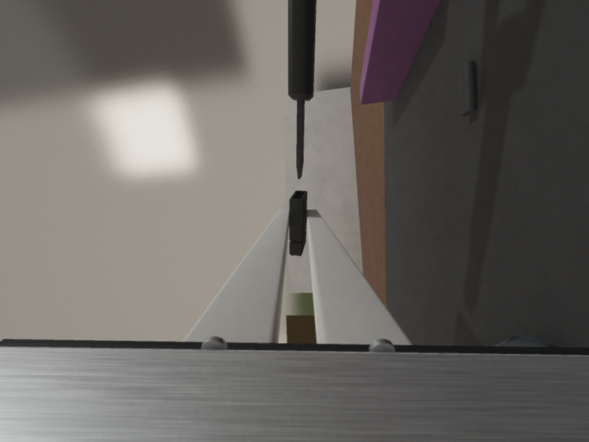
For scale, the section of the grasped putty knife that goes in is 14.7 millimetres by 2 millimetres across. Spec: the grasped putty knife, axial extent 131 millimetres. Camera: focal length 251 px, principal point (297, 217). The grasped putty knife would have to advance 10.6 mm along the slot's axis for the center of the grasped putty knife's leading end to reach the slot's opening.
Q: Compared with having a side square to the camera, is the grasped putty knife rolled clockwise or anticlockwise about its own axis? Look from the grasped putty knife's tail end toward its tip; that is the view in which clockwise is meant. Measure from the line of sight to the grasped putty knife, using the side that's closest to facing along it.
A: clockwise

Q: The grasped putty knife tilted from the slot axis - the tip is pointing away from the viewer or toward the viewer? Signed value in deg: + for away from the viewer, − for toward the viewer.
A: -0.2

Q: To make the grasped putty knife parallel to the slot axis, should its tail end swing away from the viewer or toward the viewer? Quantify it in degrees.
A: 0.2° toward

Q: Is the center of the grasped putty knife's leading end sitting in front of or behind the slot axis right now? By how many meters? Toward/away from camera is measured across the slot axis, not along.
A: Unclear from this view: somewhere between 0.003 m in front and 0.007 m behind. I'd look again from closer, or from another side.

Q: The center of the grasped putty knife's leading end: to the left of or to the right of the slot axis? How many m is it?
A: 0.000 m

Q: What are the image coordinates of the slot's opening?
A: (298, 194)

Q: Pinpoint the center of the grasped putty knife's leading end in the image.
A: (299, 177)

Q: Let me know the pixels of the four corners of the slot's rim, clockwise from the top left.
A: (296, 190), (305, 191), (301, 199), (291, 198)

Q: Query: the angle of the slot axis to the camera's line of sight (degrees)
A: 74.6

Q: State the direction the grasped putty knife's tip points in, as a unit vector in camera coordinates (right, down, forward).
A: [-0.01, 0.94, 0.35]

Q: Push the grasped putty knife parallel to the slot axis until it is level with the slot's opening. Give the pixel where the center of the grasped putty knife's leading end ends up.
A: (299, 195)

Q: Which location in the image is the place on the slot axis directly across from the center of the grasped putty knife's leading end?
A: (299, 177)
